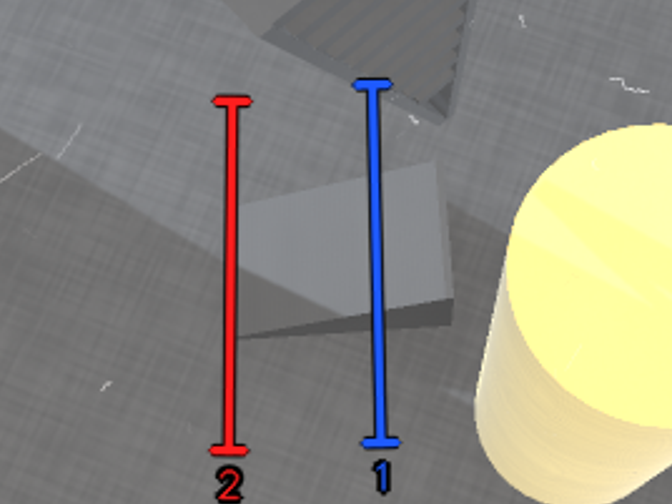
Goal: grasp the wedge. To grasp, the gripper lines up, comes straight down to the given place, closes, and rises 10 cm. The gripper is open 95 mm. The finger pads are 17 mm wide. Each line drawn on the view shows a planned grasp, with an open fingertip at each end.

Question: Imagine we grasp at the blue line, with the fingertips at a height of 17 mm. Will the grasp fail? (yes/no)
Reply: no
